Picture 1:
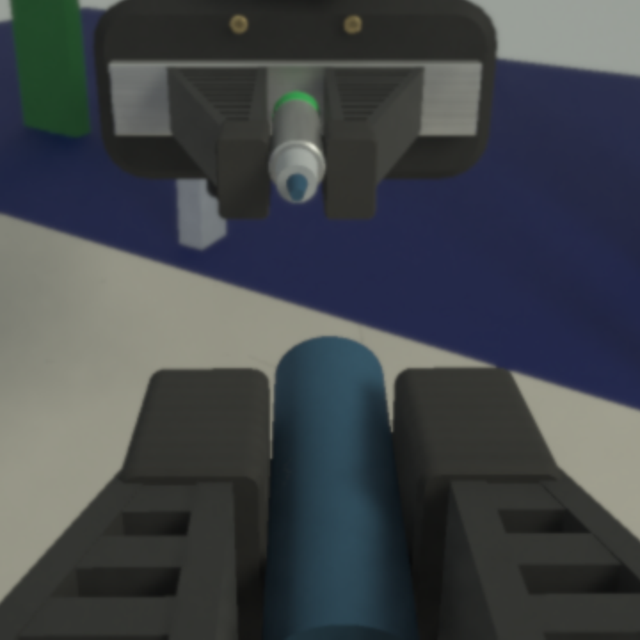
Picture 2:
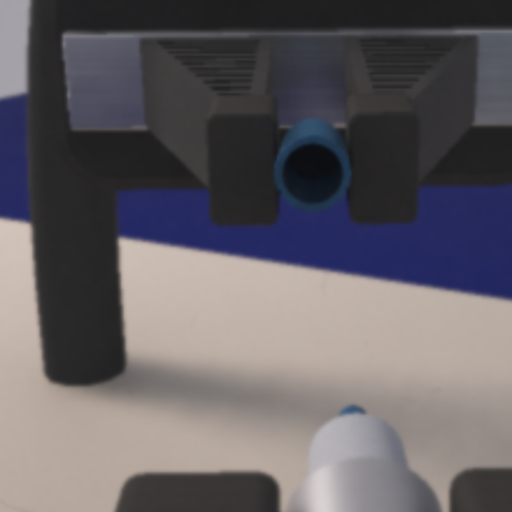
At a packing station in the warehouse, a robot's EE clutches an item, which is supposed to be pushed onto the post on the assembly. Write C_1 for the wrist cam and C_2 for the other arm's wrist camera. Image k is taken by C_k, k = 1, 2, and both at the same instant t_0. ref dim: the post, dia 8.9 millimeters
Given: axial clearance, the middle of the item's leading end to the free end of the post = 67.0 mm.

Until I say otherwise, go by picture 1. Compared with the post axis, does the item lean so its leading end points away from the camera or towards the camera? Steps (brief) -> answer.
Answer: If it were straight, the item would be seen about 35° from end-on
It's seen about 42° from end-on
Its back end leans 42 - 35 = 7° away from the camera, so its leading end points towards the camera
Answer: towards
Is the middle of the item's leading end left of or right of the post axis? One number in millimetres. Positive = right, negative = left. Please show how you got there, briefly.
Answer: Leading end at (328, 377), post at (297, 195)
Gap along the axis ≈ 67.0 mm
Pushed straight on, it lands at (313, 171)
Its miss has a component of 17.4 px right
Scale that way ≈ 5.23 px/mm
Offset = 17.4 / 5.23 = 3.3 mm
Answer: +3.3
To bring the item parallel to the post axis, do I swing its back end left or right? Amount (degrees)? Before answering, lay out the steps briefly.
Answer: Leading end at (328, 377)
20 mm back along its center line: (335, 538)
If it were straight, that would be at (339, 516)
The difference has a component of 4.1 px left
At about 11.84 px/mm, that's 4.1 / 11.84 = 0.3 mm
Its back end leans asin(0.3 / 20) = 1° that way, so its leading end points right
Answer: right, 1 deg
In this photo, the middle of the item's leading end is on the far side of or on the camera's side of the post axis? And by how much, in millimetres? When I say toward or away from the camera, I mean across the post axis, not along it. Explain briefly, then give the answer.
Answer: Picture 1: leading end at (328, 377), post at (297, 195)
Picture 2: leading end at (312, 173), post at (353, 418)
Let g be the gap along the axis, d the offset away from picture 1's camera, and s the offset to the right in picture 1
s ≈ 3.3 mm
In picture 1 it looks 19.7 mm out along the axis: 0.36 g + 0.93 d - 0.03 s = 19.7
In picture 2 it looks 37.0 mm out along the axis: 0.49 g - 0.87 d + 0.11 s = 37.0
Solving: g = 66.7 mm, d = -4.5 mm
Answer: camera's side, 4.5 mm
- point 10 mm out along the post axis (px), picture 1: (297, 215)
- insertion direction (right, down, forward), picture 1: [-0.01, -0.36, 0.93]
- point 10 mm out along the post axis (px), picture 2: (348, 369)
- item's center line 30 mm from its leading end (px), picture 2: (313, 151)
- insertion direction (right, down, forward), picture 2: [0.02, 0.30, -0.95]
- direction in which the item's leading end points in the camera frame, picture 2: [0.00, 0.18, -0.98]
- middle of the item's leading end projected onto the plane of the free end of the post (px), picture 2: (318, 371)
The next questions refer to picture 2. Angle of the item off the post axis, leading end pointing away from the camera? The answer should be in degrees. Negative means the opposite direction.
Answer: -7
